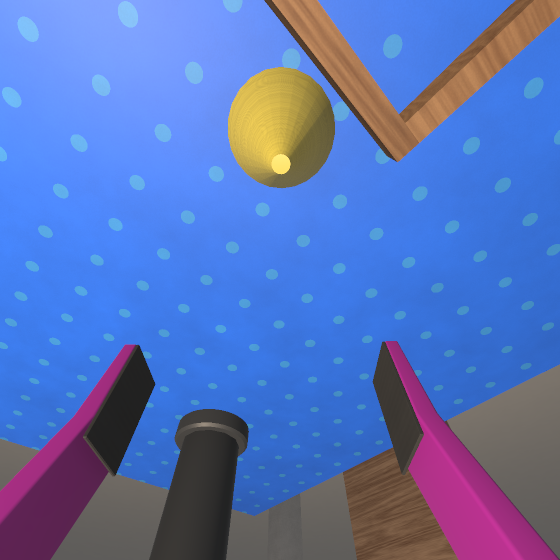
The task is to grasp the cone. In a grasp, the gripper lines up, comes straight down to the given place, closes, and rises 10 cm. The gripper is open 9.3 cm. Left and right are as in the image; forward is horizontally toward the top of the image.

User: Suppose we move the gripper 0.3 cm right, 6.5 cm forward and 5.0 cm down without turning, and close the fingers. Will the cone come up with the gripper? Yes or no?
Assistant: Yes
